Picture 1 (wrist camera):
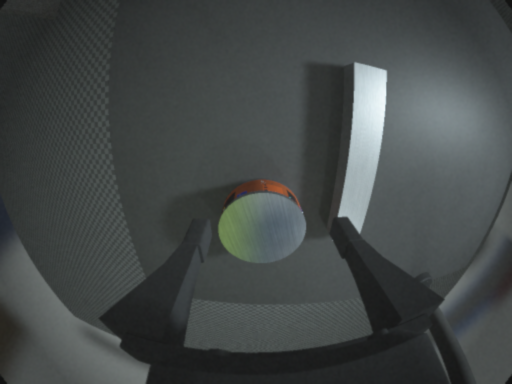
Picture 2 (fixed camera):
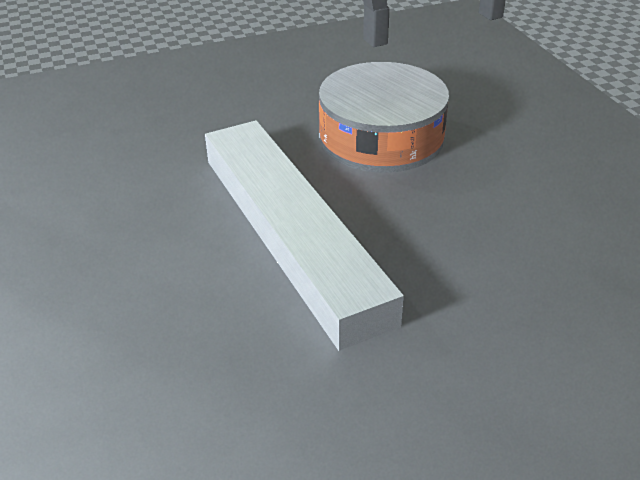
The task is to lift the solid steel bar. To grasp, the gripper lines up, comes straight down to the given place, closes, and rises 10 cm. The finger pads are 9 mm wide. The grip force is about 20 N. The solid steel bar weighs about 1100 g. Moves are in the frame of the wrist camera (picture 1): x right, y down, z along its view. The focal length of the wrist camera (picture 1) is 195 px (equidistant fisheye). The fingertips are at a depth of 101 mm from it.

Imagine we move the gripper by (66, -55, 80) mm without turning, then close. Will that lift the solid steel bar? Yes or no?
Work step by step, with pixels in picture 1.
Open fingertips: (300, 154) and (359, 157)
Their height above the table: 7 mm
Way in: a finger hits the solid steel bar at (374, 156).
Answer: No

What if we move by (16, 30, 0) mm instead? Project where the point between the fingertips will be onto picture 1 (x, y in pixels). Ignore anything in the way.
(300, 279)

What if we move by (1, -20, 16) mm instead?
(273, 190)

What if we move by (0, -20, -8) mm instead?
(274, 188)

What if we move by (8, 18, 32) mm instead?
(279, 244)
